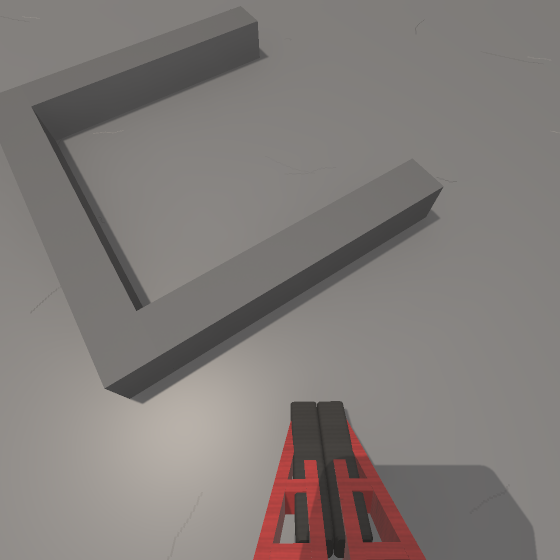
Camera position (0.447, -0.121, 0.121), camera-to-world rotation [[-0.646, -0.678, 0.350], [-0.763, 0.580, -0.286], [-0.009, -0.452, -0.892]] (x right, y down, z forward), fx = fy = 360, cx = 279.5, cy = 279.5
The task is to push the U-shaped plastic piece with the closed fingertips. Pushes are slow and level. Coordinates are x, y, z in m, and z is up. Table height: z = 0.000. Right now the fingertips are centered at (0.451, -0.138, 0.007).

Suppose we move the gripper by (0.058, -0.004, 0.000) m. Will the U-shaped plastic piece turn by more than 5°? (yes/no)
no
